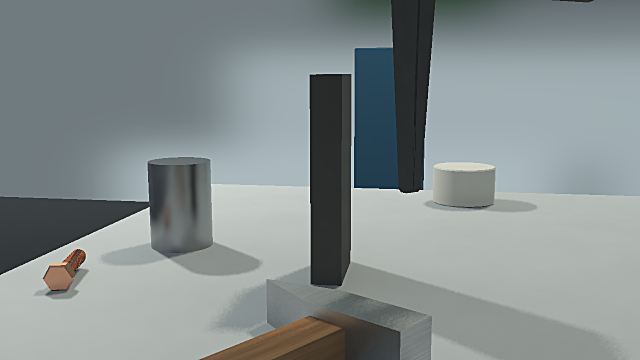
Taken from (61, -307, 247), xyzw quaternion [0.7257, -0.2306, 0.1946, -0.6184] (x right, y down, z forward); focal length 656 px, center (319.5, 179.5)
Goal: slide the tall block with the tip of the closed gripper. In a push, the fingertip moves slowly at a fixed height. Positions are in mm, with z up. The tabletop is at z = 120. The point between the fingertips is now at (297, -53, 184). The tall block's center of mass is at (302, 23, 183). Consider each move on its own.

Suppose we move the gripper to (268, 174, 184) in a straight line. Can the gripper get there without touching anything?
No.

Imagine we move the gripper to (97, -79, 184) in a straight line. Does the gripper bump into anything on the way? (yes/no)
no

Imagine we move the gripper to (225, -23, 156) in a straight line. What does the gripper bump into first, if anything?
Nothing
